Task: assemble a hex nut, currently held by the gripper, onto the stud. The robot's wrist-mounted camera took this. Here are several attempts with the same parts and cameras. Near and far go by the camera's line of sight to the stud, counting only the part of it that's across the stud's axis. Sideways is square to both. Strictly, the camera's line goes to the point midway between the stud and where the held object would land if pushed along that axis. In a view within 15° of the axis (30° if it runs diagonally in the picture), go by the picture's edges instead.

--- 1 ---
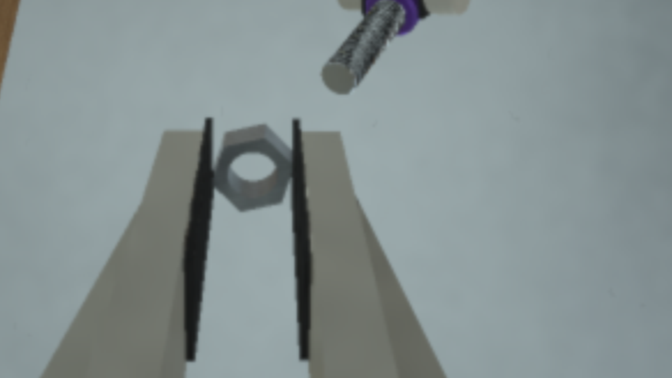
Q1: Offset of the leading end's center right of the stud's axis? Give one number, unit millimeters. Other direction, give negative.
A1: -2.3

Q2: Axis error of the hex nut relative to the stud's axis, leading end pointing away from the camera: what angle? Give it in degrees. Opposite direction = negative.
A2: 26.9

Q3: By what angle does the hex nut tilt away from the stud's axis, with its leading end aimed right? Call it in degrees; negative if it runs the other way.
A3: -15.0

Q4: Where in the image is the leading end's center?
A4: (253, 159)

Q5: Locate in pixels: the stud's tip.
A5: (338, 79)

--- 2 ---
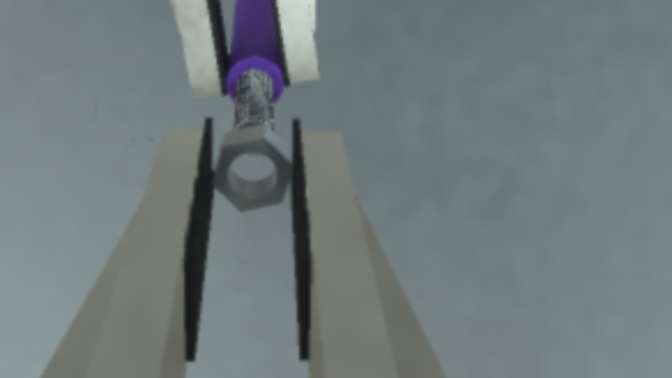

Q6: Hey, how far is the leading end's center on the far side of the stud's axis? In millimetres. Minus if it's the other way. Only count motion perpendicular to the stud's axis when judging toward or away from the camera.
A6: -0.2

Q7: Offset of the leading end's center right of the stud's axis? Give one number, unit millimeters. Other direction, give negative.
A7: 0.1

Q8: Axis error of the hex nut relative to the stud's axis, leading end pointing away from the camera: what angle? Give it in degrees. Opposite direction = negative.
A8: 0.0

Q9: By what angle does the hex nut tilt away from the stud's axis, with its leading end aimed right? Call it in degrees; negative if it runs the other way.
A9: 0.1

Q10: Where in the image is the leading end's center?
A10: (253, 159)

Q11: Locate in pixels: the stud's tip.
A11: (253, 138)

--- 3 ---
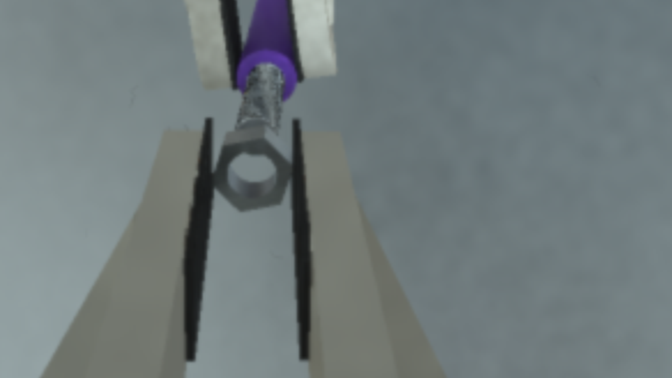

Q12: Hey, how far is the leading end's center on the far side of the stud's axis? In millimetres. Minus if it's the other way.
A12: 3.2

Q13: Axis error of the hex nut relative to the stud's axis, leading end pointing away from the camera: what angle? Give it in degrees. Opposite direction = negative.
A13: 3.0

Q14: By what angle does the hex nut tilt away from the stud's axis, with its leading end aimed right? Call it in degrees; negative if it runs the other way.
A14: -0.3

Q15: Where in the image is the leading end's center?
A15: (254, 160)

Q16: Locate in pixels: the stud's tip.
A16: (255, 137)

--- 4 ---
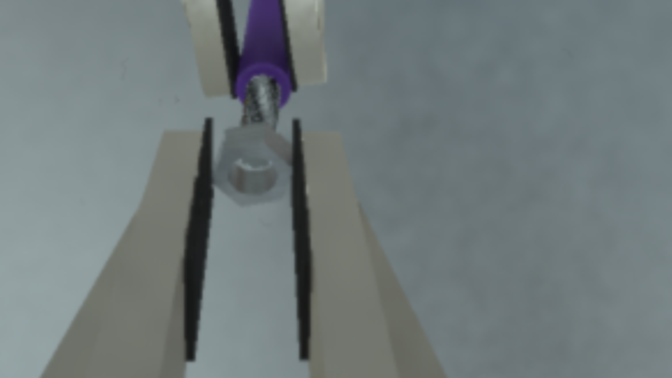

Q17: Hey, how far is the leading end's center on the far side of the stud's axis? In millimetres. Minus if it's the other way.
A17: -6.1

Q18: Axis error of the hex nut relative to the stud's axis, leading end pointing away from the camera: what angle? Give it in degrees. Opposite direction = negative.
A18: -9.5

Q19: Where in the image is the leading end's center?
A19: (254, 152)

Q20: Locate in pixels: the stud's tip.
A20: (256, 151)

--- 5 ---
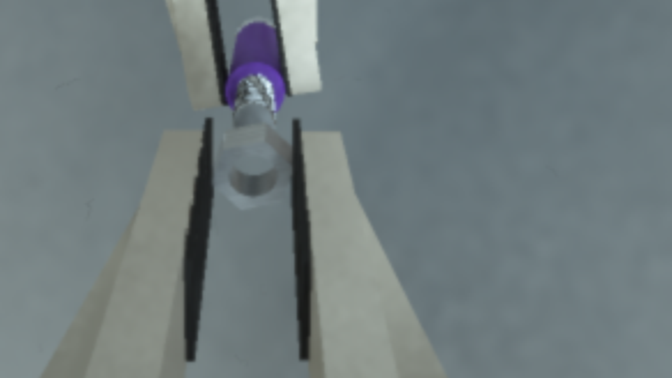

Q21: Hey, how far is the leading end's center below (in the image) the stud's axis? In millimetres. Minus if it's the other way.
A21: 4.0

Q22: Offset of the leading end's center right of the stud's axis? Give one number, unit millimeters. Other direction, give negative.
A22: 0.0

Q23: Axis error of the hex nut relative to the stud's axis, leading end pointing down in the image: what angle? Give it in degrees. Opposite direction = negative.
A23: -17.5

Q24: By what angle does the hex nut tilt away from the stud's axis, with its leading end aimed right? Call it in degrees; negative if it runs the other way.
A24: 0.8

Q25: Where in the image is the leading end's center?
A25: (253, 155)

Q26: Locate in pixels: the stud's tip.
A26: (253, 123)
